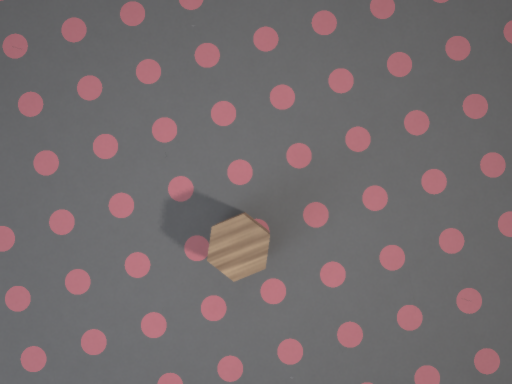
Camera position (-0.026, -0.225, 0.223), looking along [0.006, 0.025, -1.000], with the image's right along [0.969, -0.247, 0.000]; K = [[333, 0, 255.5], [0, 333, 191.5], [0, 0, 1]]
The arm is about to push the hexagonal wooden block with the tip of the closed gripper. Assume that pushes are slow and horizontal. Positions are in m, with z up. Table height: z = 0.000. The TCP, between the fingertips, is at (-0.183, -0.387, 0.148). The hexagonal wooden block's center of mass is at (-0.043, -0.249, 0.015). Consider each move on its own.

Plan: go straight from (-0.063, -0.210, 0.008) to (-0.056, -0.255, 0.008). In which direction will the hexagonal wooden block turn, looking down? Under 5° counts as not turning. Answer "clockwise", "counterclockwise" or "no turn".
counterclockwise

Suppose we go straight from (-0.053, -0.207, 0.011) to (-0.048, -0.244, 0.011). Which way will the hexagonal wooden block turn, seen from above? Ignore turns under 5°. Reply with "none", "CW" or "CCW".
CCW

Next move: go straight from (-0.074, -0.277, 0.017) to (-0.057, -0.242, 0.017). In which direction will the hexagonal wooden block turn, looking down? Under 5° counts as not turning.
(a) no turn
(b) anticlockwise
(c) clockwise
c
